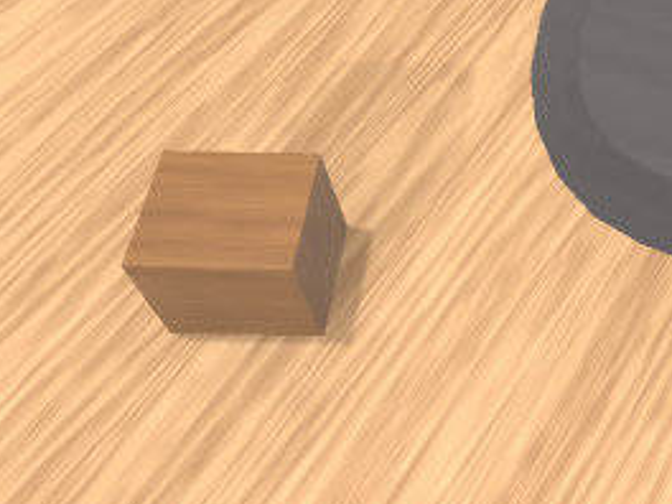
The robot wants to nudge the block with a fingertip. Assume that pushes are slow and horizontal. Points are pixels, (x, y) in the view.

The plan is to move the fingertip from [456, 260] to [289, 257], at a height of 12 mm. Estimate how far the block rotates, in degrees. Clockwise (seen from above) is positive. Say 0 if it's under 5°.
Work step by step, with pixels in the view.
In the view, it goes mostly left.
The center of mass is at [244, 244]. Projected to the push's height, it's at [250, 256].
The push's line passes through the center of mass.
Pushing left, through the center of mass, slides it with almost no turn.
Answer: 0
